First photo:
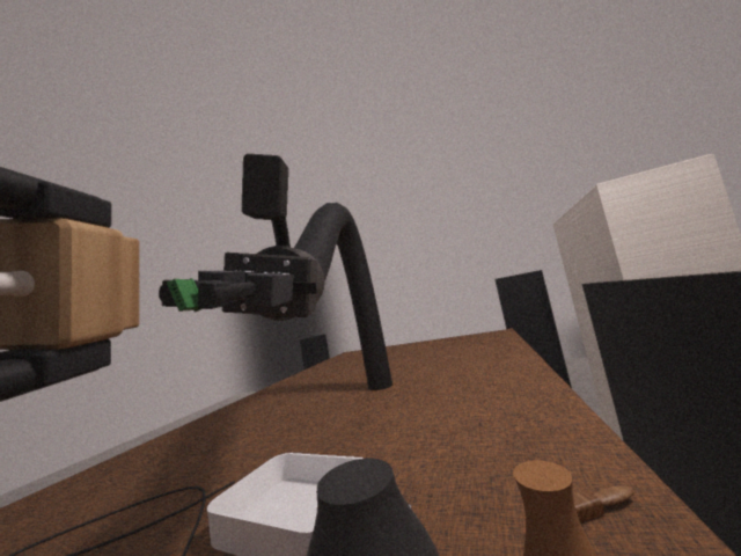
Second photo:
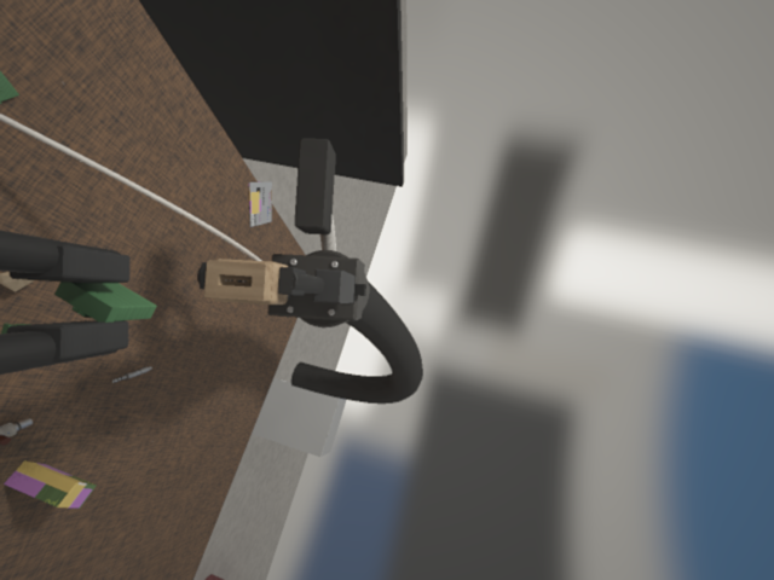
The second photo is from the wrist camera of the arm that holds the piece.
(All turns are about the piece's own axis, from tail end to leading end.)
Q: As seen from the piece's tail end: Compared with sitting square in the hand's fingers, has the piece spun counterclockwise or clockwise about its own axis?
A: Clockwise
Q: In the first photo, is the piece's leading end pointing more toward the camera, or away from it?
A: Toward
